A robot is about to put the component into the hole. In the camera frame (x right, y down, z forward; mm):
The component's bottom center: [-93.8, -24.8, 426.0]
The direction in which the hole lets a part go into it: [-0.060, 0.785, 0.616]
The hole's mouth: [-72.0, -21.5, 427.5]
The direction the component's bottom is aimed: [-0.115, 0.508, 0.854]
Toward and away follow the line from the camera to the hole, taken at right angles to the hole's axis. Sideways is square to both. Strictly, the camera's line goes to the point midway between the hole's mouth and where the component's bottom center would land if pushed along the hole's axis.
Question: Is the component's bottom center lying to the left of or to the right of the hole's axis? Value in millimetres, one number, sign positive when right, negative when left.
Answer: -21

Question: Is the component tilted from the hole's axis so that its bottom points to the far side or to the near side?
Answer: Far side

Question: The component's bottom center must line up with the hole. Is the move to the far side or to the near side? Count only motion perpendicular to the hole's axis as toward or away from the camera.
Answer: Near side
